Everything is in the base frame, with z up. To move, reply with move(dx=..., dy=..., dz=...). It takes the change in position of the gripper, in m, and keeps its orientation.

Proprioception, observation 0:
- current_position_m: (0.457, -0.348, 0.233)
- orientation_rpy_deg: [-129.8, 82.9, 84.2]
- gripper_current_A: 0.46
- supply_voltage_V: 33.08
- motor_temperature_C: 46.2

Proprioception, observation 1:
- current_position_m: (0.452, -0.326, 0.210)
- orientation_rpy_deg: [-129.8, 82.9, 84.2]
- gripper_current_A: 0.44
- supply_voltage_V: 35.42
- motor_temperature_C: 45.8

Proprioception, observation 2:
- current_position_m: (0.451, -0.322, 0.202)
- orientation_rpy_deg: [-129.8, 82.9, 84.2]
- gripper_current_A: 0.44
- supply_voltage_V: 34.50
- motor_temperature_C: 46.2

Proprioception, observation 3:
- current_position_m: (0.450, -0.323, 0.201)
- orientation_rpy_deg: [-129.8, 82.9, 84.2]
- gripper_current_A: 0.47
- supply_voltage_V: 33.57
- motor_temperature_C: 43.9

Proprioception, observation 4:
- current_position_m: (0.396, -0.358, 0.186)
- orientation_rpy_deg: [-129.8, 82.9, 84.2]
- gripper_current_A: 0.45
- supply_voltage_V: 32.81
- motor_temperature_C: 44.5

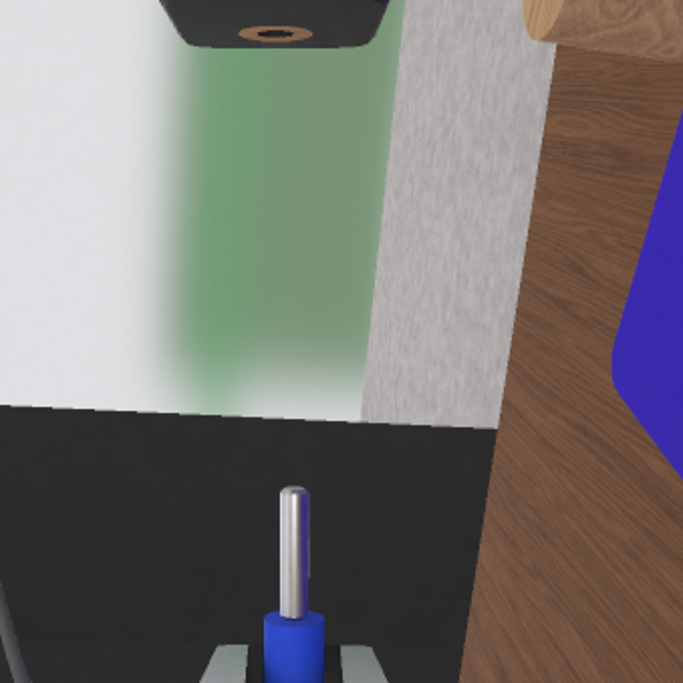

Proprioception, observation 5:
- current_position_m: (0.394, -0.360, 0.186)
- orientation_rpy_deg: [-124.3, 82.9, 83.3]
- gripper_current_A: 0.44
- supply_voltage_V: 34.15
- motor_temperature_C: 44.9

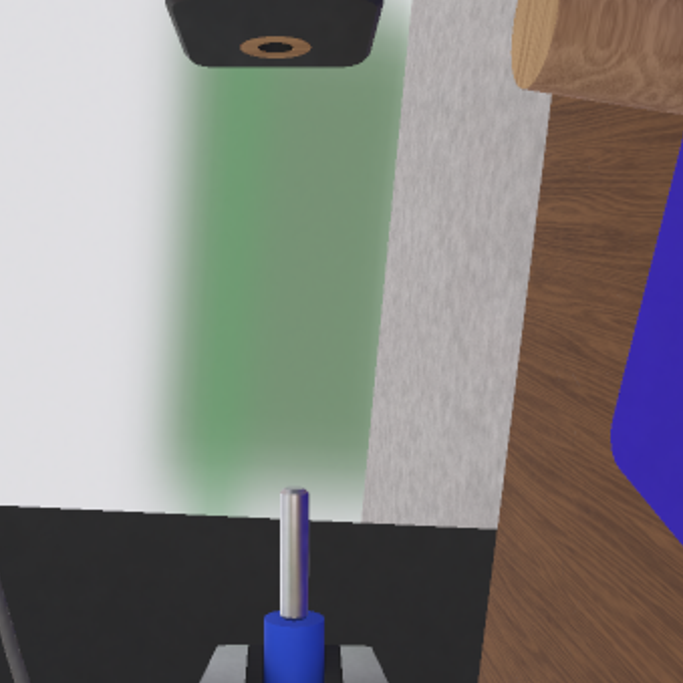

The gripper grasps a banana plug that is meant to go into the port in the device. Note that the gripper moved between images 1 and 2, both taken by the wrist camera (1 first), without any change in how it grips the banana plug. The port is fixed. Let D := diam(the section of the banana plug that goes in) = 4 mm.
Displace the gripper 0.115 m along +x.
move(dx=0.115, dy=0.000, dz=0.000)
